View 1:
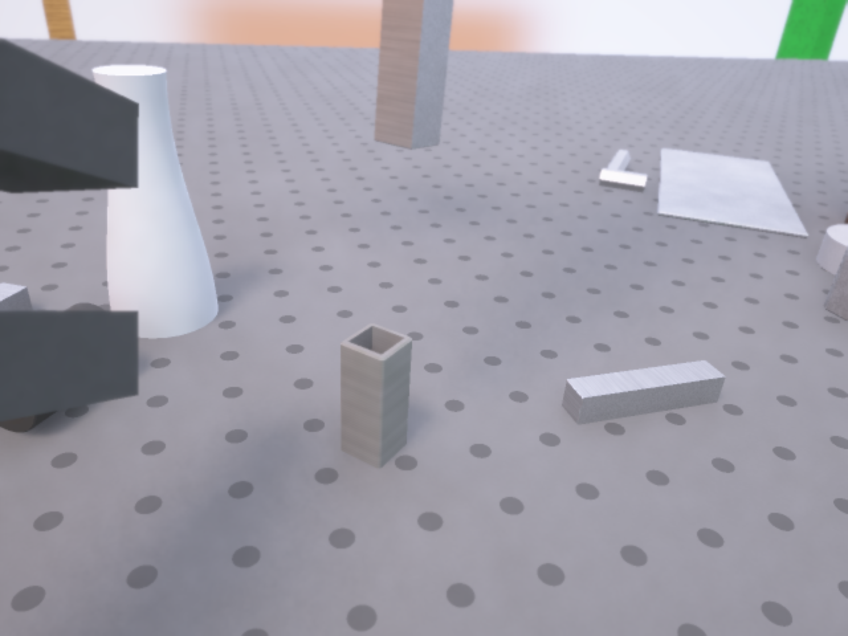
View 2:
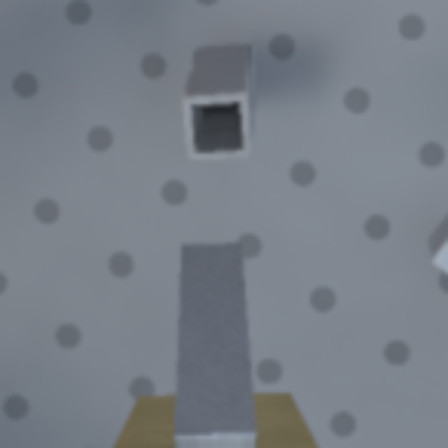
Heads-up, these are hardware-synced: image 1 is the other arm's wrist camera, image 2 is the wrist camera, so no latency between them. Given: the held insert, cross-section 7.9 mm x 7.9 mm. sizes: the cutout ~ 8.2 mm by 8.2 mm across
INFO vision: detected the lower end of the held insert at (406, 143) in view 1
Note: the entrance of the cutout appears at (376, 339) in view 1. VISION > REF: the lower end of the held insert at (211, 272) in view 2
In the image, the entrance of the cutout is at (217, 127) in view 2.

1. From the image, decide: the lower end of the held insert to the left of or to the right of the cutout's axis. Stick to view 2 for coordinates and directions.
right

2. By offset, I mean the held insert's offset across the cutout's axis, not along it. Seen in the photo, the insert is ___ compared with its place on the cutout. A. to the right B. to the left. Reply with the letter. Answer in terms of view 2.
A

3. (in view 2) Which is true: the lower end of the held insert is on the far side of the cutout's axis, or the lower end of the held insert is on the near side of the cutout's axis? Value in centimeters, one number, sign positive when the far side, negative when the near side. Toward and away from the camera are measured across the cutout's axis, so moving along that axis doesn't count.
0.42

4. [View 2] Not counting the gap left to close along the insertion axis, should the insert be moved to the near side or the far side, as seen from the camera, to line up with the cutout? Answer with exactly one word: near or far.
near

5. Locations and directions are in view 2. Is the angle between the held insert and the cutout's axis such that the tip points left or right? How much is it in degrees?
left, 4°

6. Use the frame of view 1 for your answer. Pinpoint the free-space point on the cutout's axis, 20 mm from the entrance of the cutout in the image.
(379, 247)

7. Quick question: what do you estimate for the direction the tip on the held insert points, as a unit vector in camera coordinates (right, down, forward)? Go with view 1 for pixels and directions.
[-0.09, 0.90, 0.43]

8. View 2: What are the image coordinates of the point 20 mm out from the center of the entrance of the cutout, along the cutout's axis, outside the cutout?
(210, 177)

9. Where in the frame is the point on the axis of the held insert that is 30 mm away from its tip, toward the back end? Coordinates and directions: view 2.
(214, 408)

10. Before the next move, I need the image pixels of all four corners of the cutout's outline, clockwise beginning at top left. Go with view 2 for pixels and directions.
(190, 104), (240, 101), (244, 150), (194, 154)

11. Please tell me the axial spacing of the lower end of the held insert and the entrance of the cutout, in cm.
4.01 cm

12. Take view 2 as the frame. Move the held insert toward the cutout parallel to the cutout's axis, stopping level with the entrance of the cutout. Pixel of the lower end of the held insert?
(225, 154)

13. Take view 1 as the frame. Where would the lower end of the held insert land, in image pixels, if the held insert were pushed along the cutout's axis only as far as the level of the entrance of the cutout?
(398, 344)

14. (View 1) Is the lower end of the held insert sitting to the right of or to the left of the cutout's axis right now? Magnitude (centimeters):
right, 0.43 cm

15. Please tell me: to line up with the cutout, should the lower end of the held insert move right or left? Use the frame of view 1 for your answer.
left
